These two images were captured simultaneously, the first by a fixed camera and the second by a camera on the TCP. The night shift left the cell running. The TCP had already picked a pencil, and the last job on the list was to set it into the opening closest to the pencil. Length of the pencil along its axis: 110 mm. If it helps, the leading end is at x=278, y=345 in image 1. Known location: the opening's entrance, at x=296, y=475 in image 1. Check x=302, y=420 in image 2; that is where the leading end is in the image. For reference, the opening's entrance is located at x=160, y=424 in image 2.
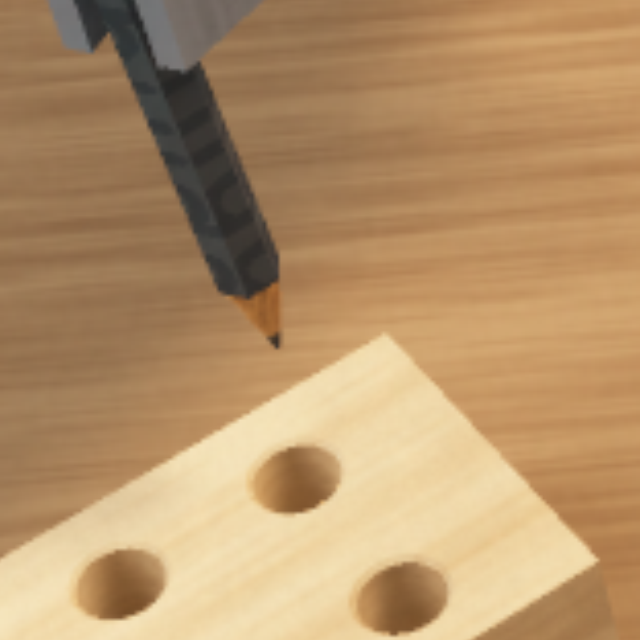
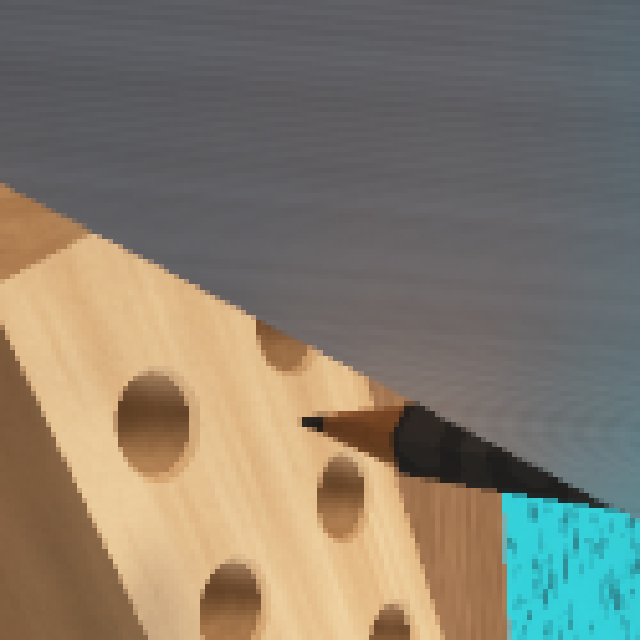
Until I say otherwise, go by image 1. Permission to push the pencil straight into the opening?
Not yet. Swing the pencil's back end 3.9° right and 3.1° to the near side, pivoting on its leading end. Shift the pencil 3 mm left and 4 mm to the near side. Then guide it straight in.
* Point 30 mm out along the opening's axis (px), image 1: x=245, y=312
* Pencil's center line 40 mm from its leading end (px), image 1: x=181, y=110
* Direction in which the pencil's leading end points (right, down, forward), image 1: [0.19, 0.72, 0.67]
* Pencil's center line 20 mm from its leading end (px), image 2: x=483, y=450
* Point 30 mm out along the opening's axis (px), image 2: x=427, y=445
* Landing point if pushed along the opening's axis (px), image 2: x=130, y=407
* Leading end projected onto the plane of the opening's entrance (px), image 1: x=309, y=447
